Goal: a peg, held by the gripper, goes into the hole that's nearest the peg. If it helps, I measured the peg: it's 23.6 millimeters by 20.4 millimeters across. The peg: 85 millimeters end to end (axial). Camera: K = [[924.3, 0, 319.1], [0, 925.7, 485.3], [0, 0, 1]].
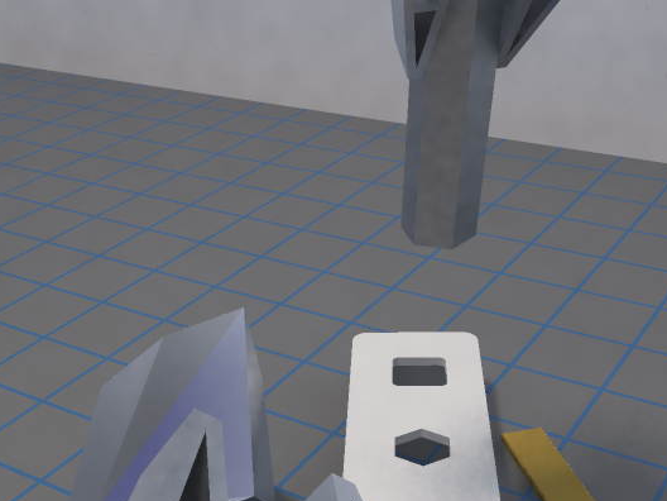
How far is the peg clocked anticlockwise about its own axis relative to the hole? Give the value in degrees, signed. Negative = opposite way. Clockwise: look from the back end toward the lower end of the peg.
19
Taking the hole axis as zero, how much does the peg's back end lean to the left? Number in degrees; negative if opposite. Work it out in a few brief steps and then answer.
Lower end at [438, 230]
50 mm back along its center line: [452, 65]
If it were straight, that would be at [445, 58]
The difference has a component of 8.0 px to the right
At about 3.66 px/mm, that's 8.0 / 3.66 = 2.2 mm
Its back end leans asin(2.2 / 50) = 3° that way, so its lower end points to the left
Final answer: -3
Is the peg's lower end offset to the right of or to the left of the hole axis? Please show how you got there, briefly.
Lower end at [438, 230], hole at [422, 446]
Gap along the axis ≈ 86.8 mm
Pushed straight in, it lands at [429, 454]
Its miss has a component of 7.0 px to the right
Scale that way ≈ 2.7 px/mm
Offset = 7.0 / 2.7 = 2.6 mm
Final answer: Right
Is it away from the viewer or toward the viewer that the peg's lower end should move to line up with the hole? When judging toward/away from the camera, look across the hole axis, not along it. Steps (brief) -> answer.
Lower end at [438, 230], hole at [422, 446]
Gap along the axis ≈ 86.8 mm
Pushed straight in, it lands at [429, 454]
Its miss has a component of 7.8 px toward the viewer
Scale that way ≈ 1.59 px/mm
Offset = 7.8 / 1.59 = 4.9 mm
Final answer: Away
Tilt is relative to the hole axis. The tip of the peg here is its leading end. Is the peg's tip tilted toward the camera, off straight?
No.
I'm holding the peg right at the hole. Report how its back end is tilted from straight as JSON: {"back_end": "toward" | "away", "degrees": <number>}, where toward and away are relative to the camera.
{"back_end": "toward", "degrees": 6}
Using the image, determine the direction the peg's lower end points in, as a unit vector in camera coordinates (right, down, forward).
[0.01, 0.71, 0.70]
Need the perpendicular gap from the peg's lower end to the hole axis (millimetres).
5.5 mm
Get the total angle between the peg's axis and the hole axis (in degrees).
7 degrees
